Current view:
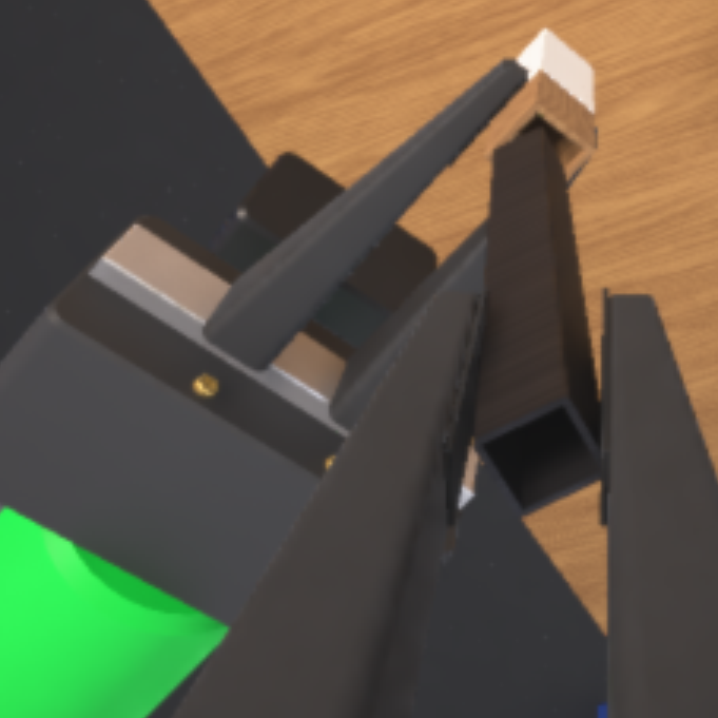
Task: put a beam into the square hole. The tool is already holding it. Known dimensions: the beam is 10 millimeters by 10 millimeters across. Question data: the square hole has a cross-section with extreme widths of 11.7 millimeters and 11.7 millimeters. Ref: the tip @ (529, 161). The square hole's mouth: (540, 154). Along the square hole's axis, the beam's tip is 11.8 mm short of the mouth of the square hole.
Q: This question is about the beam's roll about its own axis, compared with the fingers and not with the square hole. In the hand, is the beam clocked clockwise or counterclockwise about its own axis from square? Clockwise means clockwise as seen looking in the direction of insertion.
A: Counterclockwise

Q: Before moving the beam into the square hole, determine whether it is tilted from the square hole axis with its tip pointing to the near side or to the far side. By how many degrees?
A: Far side, 4°

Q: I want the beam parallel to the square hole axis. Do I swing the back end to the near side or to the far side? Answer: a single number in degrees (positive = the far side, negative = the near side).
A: 4

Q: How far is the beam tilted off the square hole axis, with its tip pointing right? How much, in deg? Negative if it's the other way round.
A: -3

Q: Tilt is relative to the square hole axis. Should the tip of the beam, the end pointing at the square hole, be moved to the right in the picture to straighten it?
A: Yes

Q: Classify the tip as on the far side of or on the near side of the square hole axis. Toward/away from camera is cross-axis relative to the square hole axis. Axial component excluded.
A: Near side

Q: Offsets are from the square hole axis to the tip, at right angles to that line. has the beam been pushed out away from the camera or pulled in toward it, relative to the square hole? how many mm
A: pulled in toward the camera, 3.3 mm

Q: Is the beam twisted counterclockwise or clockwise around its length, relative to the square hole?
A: Clockwise

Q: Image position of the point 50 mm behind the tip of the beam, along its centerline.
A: (535, 295)

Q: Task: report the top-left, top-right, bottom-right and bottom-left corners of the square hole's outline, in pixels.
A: (536, 114), (582, 151), (543, 192), (497, 156)

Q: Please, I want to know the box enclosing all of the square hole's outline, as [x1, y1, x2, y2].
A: [497, 114, 582, 192]

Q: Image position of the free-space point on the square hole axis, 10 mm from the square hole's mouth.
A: (538, 175)

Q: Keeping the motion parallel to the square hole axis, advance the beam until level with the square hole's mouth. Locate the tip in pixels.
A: (532, 137)
